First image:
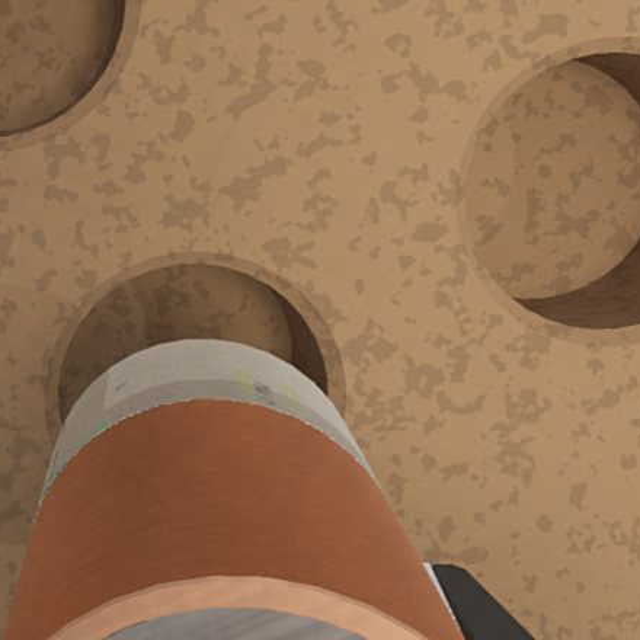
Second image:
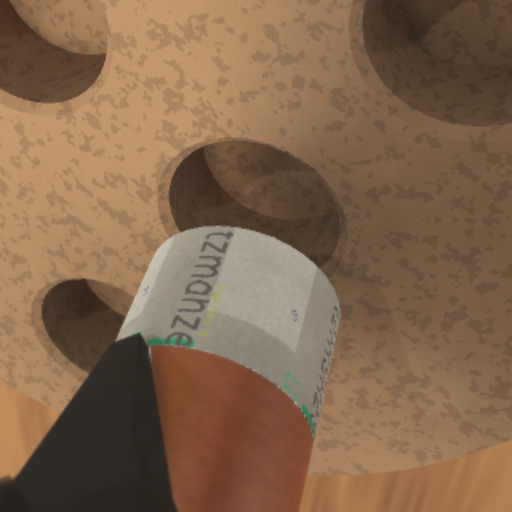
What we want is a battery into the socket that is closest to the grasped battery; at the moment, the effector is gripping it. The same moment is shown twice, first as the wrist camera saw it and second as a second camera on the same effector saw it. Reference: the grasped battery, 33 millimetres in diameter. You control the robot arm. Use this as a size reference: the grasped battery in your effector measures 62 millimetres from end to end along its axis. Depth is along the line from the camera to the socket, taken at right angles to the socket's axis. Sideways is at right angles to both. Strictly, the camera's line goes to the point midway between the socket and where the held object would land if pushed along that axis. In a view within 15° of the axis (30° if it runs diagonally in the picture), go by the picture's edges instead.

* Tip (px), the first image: (203, 487)
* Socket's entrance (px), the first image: (194, 399)
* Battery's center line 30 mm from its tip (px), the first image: (217, 612)
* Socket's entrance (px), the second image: (249, 220)
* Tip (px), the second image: (242, 295)
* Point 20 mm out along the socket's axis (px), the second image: (216, 292)
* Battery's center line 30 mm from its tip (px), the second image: (191, 452)
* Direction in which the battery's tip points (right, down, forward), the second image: [0.29, -0.62, 0.73]
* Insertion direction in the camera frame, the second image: [0.34, -0.54, 0.77]
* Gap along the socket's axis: 20 mm
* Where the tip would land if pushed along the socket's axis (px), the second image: (272, 224)
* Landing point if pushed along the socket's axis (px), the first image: (180, 433)
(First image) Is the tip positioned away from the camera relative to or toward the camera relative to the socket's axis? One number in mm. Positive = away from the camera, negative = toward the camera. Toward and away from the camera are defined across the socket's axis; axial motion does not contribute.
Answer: 3
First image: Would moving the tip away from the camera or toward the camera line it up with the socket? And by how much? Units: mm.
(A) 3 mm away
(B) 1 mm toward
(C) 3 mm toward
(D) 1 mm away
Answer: C
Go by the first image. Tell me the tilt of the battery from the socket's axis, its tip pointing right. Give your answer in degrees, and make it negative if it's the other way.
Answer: 5.4
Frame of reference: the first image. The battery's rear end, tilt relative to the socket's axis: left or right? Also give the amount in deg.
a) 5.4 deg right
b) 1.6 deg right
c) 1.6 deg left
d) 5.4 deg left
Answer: d
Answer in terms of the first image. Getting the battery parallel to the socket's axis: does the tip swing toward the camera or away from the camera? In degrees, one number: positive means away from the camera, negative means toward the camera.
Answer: -2.5
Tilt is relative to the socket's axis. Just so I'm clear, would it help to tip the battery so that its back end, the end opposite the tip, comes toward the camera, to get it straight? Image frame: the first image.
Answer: No
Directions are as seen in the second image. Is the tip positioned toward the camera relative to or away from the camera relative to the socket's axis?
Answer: Toward
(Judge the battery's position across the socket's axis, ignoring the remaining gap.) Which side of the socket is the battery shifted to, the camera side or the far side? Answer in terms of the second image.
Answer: The camera side, 2 mm.
